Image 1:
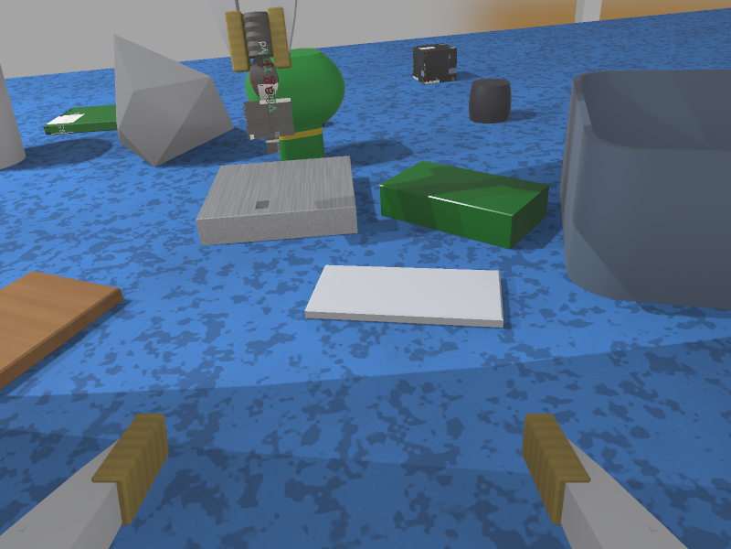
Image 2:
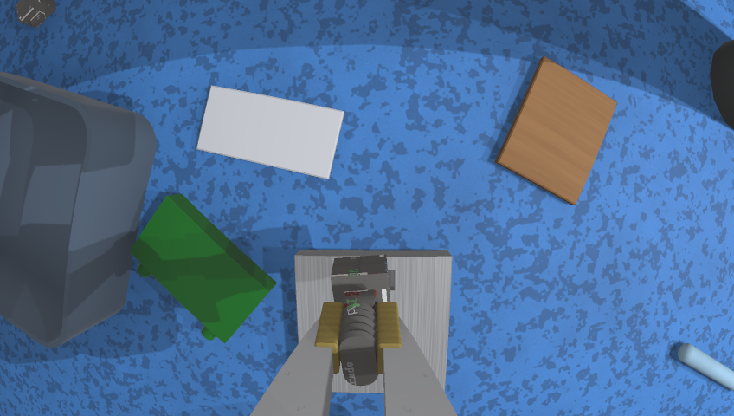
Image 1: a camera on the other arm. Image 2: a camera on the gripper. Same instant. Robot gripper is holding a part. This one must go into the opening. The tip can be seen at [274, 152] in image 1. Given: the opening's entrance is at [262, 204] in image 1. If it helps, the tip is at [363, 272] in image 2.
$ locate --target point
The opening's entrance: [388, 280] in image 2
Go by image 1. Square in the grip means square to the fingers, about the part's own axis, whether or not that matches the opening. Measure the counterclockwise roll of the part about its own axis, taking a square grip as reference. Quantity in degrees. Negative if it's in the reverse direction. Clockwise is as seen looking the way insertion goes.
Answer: 5
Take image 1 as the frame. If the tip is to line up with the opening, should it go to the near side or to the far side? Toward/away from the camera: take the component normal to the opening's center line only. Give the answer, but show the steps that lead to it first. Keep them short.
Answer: Image 1: tip at [274, 152], opening at [262, 204]
Image 2: tip at [363, 272], opening at [388, 280]
Let g be the gap along the axis, d the offset away from image 1's camera, and s the offset to the right in image 1
s ≈ 7.8 mm
In image 1 it looks 19.2 mm out along the axis: 0.92 g + 0.38 d - 0.01 s = 19.2
In image 2 it looks -3.3 mm out along the axis: 0.27 g + 0.96 d + 0.07 s = -3.3
Solving: g = 25.6 mm, d = -11.2 mm
So: Far side
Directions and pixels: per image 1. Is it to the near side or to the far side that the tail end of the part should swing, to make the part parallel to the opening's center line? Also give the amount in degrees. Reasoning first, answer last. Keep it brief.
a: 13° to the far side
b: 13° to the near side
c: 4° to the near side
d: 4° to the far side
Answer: If it were straight, the part would be seen about 72° from end-on
It's seen about 85° from end-on
Its tail end leans 85 - 72 = 13° to the far side, so its tip points to the near side
So: b
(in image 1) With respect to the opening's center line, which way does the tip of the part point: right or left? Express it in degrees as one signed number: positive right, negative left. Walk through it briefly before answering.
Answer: Tip at [274, 152]
30 mm back along its center line: [263, 70]
If it were straight, that would be at [262, 71]
The difference has a component of 1.1 px right
At about 2.74 px/mm, that's 1.1 / 2.74 = 0.4 mm
Its tail end leans asin(0.4 / 30) = 1° that way, so its tip points left
So: -1
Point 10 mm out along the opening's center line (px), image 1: [259, 182]
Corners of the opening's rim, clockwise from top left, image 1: [257, 200], [269, 199], [267, 207], [255, 208]
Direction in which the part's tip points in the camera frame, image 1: [0.09, 0.95, 0.30]
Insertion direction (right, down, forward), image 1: [0.06, 0.86, 0.50]
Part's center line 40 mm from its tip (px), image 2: [359, 340]
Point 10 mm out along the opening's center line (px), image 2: [388, 287]
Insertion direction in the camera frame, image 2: [0.02, -0.08, 1.00]
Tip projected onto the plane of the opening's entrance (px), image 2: [366, 257]
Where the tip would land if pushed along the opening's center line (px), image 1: [282, 211]
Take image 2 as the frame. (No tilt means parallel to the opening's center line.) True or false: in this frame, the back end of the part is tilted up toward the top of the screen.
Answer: False
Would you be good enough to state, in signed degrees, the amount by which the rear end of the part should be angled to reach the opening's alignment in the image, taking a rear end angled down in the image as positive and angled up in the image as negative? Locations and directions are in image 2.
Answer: -13°
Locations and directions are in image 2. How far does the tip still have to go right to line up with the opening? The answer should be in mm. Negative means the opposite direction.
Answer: 9.3
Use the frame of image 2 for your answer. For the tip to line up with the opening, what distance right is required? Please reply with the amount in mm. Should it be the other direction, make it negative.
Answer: 9.3
